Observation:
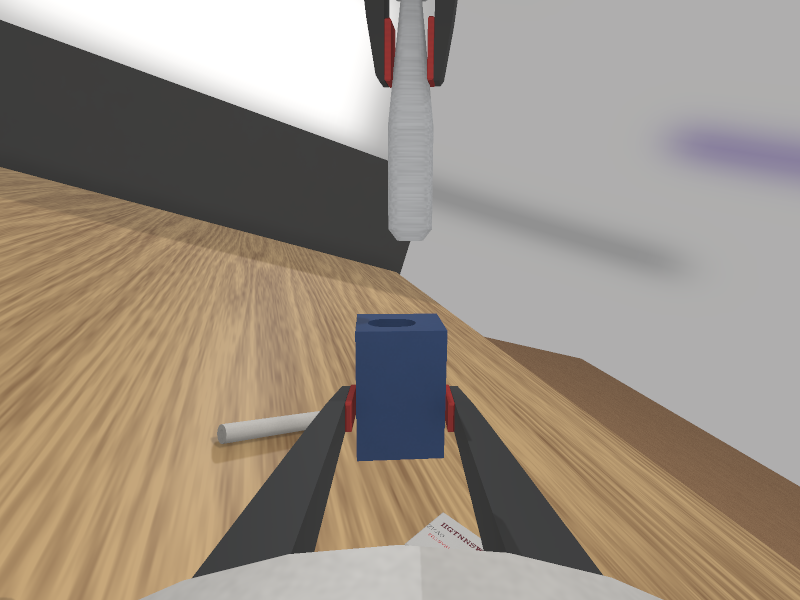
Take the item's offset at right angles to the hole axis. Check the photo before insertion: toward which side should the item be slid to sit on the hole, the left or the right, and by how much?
The left, 6.1 mm
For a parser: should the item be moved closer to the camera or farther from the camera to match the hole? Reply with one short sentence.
It should be moved closer to the camera.
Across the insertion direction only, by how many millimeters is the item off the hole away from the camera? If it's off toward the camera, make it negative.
+9.7 mm
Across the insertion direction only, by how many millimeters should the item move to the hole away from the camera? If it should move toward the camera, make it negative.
-9.7 mm
